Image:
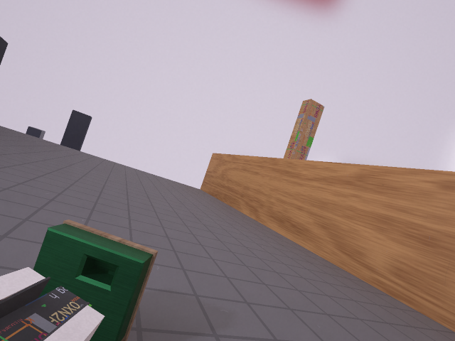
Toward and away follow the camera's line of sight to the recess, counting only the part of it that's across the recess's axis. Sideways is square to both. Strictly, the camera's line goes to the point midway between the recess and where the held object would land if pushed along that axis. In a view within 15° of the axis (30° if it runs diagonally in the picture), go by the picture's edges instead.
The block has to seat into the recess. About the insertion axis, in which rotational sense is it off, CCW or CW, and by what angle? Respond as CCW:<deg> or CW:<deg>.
CW:13
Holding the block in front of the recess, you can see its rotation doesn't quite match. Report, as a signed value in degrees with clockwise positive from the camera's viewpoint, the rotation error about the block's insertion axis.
+13 degrees
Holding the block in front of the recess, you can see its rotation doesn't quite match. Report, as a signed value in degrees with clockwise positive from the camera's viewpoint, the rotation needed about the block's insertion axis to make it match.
-13 degrees
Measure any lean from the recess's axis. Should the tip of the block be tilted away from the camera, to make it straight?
No
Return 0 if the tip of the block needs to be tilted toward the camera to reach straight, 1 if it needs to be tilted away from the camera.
0
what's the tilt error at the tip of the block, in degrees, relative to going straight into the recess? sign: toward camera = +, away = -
-7°
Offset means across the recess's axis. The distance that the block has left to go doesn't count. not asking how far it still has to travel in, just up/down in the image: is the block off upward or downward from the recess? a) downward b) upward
a
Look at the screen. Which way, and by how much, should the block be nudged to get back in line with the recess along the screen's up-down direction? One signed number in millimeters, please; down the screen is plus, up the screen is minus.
-5.0 mm
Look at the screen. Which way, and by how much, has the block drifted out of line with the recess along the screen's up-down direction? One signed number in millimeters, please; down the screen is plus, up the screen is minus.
+5.0 mm
